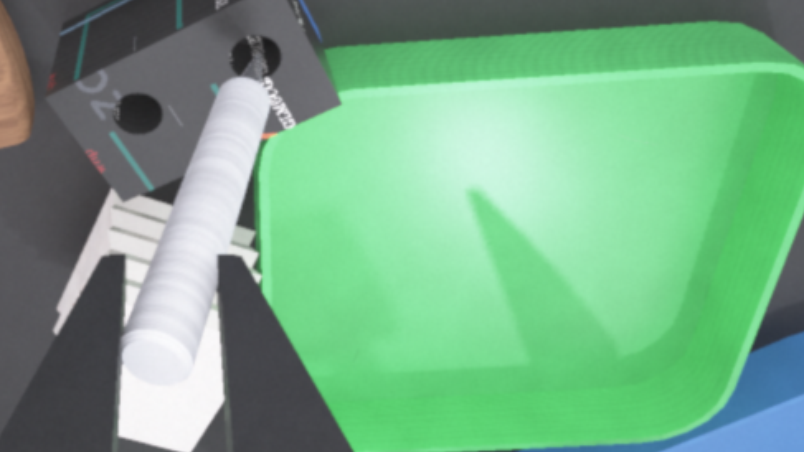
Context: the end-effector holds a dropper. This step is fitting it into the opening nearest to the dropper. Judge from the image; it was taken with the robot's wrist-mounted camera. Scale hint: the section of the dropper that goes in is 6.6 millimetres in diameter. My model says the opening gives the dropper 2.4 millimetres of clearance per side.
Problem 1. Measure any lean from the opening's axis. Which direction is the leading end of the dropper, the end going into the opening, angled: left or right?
right
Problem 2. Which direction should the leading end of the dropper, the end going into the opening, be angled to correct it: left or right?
left
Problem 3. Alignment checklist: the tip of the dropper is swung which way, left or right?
right
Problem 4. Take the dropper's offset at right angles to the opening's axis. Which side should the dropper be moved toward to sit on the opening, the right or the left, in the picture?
left
